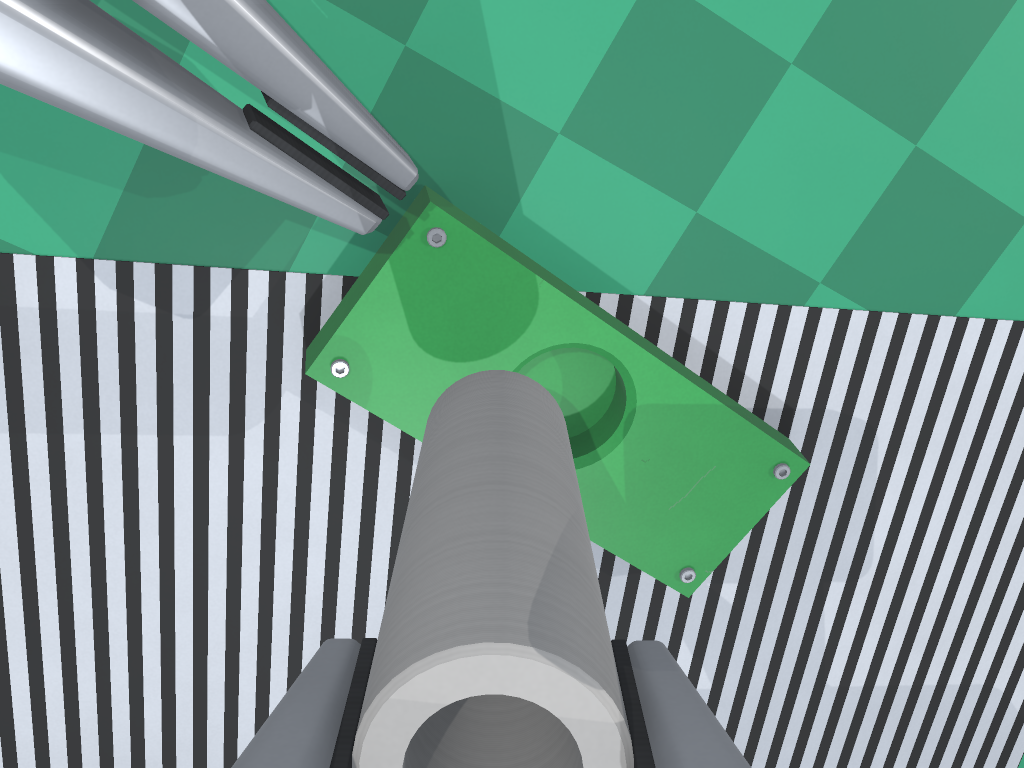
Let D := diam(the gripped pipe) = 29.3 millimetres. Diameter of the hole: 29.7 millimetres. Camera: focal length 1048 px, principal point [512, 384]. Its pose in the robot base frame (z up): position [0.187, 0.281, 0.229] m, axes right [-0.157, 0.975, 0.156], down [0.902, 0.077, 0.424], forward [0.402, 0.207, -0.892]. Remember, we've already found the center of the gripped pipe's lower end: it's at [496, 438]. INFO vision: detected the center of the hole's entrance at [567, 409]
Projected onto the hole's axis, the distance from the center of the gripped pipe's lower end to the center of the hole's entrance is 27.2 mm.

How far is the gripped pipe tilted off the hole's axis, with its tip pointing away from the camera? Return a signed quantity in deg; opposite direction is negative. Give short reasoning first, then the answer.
Tip at [496, 438]
50 mm back along its center line: [495, 536]
If it were straight, that would be at [540, 583]
The difference has a component of 55.3 px closer to the camera
At about 5.1 px/mm, that's 55.3 / 5.1 = 10.8 mm
Its tail end leans asin(10.8 / 50) = 12° that way, so its tip points farther from the camera
Final answer: 12
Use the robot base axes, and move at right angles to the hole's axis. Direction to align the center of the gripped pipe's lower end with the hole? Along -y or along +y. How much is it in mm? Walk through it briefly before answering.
Move right ≈ 16.8 mm, along [-0.47, 0.88, 0.00]
Move farther from the camera ≈ 14.7 mm, along [0.88, 0.47, 0.00]
y: 16.8 × 0.88 + 14.7 × 0.47 = 21.7 mm
Final answer: +y, 21.7 mm
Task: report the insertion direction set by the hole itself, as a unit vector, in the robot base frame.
[0.00, 0.00, -1.00]
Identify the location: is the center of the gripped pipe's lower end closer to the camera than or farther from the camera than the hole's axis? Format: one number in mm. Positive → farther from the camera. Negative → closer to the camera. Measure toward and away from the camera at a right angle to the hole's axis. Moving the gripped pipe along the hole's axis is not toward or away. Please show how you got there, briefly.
Tip at [496, 438], hole at [567, 409]
Gap along the axis ≈ 27.2 mm
Pushed straight in, it lands at [479, 382]
Its miss has a component of 56.1 px closer to the camera
Scale that way ≈ 3.82 px/mm
Offset = 56.1 / 3.82 = 14.7 mm
Final answer: -14.7
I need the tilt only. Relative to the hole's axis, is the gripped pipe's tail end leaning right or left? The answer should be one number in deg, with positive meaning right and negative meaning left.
-4
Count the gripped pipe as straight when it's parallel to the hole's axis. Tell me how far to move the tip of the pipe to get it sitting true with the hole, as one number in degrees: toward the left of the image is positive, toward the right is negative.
4°
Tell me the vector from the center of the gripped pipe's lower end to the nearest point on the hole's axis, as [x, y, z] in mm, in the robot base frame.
[5.0, 21.7, 0.0]
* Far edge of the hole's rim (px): [585, 459]
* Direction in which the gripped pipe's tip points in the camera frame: [-0.01, -0.26, 0.97]
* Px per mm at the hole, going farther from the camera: 3.7
